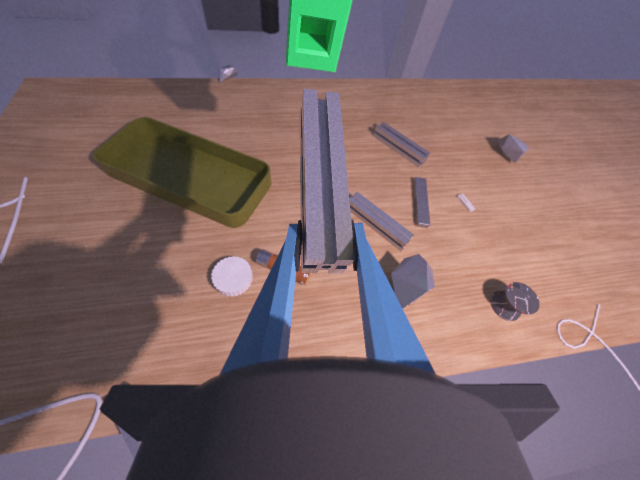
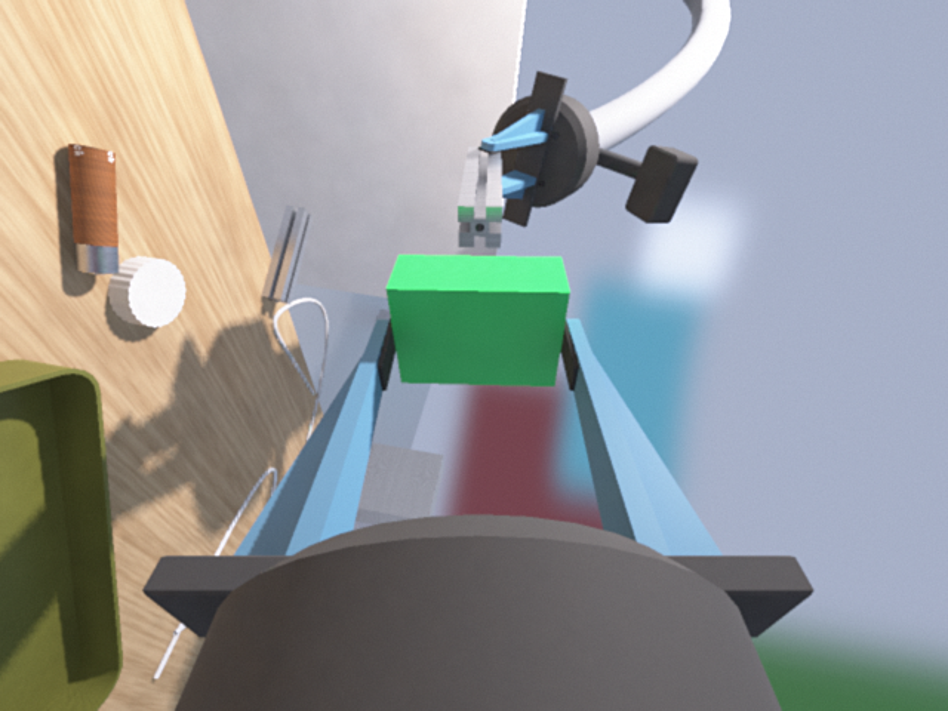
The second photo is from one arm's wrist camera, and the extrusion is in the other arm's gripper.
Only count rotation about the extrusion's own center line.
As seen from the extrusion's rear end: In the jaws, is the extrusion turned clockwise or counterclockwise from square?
Clockwise
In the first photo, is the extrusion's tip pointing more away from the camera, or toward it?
Away
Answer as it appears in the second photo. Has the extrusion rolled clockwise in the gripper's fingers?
No
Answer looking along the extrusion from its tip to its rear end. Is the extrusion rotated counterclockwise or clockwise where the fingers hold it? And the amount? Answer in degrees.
Counterclockwise, 11°
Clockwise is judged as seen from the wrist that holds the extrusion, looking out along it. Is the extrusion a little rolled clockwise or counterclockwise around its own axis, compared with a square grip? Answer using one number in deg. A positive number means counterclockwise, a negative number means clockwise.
-11
